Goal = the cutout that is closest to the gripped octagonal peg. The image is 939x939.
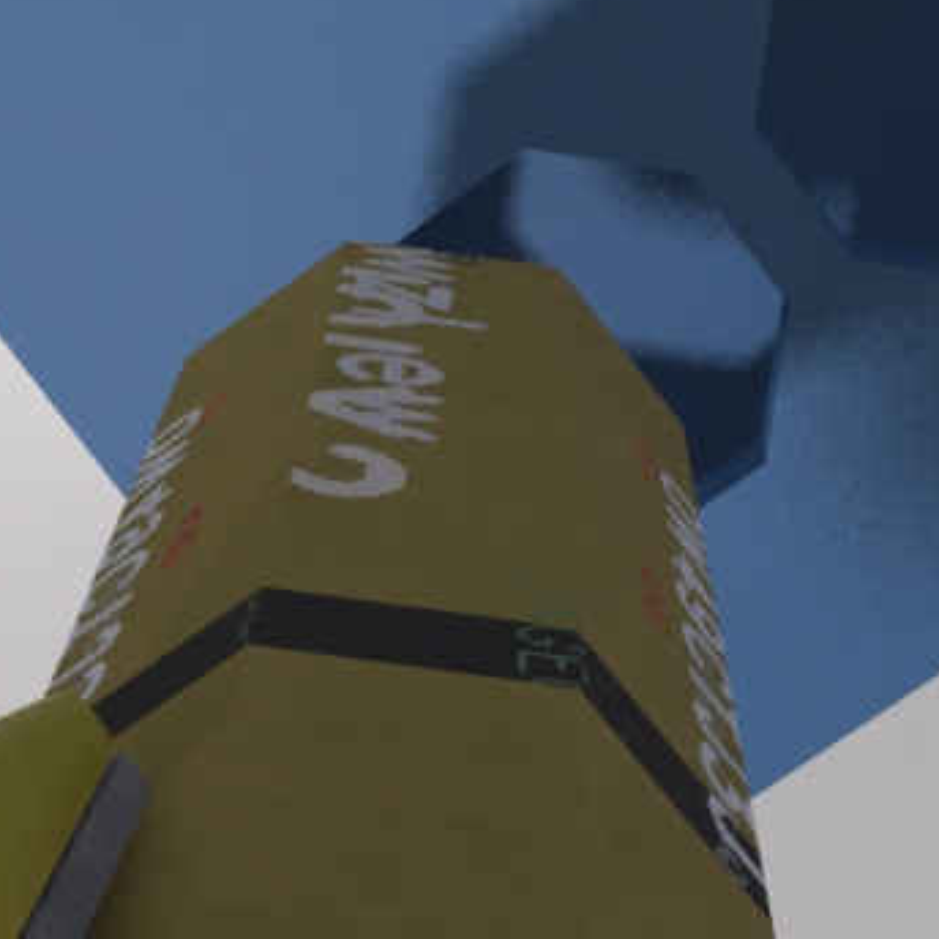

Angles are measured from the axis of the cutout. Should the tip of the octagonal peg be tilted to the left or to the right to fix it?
The tip should be tilted to the right.

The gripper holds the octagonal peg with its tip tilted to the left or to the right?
The tip is tilted to the left.

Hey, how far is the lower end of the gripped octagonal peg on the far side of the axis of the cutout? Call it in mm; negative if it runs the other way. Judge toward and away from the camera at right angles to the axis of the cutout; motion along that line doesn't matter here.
-1.4

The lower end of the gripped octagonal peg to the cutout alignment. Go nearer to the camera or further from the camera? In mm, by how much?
1.4 mm further

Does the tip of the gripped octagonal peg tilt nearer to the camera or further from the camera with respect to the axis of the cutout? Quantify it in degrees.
3.9 deg nearer
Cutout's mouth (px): (579, 353)
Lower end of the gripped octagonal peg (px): (421, 486)
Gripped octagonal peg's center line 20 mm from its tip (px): (404, 638)

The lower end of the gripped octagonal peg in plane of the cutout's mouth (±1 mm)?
No
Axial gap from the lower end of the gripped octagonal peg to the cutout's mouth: 40.0 mm
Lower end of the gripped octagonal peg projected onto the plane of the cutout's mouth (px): (472, 315)
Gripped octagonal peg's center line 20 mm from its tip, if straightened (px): (383, 613)
